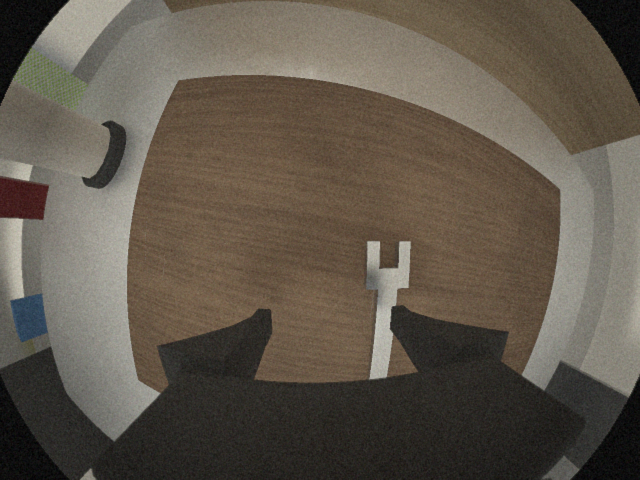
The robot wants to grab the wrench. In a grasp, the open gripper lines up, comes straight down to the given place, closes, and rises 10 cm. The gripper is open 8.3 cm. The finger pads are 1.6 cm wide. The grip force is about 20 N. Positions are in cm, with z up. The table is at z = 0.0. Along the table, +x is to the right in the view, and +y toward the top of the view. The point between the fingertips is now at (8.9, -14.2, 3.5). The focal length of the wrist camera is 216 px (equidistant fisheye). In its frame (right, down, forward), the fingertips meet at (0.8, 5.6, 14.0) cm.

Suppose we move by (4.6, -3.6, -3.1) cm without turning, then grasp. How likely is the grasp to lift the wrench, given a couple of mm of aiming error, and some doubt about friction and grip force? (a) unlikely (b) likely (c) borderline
b
